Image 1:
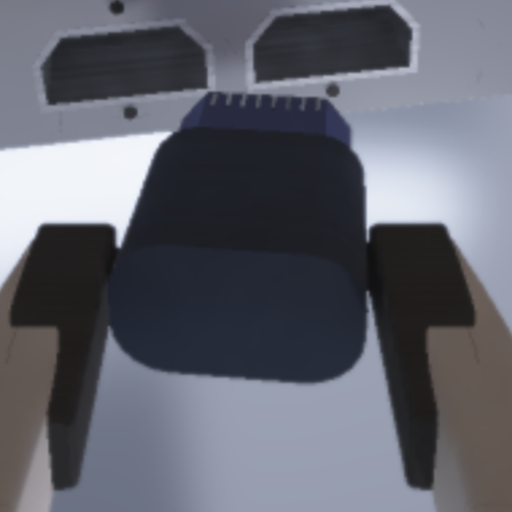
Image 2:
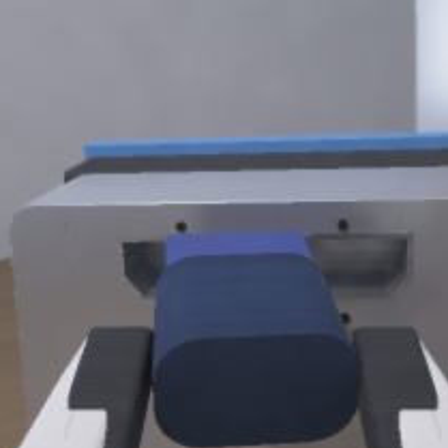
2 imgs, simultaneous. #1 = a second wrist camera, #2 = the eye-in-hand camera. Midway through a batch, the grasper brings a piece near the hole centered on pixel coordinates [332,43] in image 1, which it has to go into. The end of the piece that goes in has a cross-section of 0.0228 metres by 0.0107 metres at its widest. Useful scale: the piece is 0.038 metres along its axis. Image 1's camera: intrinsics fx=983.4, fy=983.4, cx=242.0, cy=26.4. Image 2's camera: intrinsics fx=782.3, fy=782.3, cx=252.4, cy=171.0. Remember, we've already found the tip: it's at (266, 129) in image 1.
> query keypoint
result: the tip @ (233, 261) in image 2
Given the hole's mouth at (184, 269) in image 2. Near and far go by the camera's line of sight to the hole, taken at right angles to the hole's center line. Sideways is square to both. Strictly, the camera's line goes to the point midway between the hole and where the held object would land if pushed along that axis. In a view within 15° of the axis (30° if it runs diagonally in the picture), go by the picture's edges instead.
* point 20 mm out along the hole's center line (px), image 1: (364, 127)
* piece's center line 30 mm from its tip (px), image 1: (244, 265)
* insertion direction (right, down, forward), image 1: [-0.12, -0.52, 0.85]
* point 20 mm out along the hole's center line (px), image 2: (158, 306)
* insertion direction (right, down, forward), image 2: [0.12, -0.18, 0.98]
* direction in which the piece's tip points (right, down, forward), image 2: [-0.10, -0.32, 0.94]
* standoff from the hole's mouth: 11.6 mm
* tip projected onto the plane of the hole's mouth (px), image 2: (243, 242)
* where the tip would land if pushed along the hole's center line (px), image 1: (255, 80)
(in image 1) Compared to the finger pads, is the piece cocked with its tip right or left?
right
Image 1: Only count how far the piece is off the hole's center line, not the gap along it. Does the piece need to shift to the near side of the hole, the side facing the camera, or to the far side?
near
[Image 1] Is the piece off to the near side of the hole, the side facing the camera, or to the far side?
far
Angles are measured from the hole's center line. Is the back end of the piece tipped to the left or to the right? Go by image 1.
left
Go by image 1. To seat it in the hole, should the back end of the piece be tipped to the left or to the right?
right
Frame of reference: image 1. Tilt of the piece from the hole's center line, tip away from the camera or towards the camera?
away
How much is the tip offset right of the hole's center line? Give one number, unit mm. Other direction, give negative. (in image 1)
-12.3
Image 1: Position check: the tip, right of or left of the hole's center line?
left
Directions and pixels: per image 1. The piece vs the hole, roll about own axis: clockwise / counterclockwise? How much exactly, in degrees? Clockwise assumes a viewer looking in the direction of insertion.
clockwise, 3 deg
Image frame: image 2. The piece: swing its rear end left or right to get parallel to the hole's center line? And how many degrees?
left, 15 deg
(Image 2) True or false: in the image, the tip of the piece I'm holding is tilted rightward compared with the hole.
False
